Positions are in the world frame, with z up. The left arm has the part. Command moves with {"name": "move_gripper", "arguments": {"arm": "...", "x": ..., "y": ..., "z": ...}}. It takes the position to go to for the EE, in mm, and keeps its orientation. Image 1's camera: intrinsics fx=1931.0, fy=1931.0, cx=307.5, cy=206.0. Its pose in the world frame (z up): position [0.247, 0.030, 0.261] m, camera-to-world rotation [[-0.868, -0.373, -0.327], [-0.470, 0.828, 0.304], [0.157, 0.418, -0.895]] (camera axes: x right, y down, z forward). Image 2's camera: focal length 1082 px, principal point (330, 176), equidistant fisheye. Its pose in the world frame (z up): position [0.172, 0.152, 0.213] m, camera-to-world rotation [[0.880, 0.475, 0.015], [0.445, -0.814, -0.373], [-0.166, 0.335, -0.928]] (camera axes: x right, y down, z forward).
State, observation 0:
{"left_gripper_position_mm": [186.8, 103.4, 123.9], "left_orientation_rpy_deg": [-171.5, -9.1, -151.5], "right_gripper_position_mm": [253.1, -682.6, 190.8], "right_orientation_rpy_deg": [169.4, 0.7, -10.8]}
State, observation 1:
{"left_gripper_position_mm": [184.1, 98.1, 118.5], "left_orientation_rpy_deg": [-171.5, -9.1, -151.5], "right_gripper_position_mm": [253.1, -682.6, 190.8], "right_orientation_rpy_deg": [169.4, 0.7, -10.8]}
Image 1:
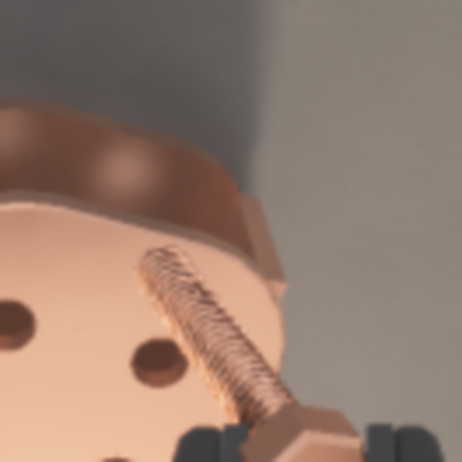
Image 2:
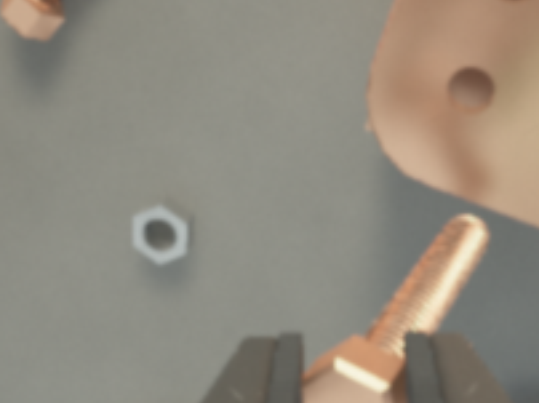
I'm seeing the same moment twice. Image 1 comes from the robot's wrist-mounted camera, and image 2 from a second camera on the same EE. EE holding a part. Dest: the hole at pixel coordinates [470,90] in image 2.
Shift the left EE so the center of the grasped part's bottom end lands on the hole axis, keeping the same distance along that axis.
{"name": "move_gripper", "arguments": {"arm": "left", "x": 176.0, "y": 112.6, "z": 118.5}}
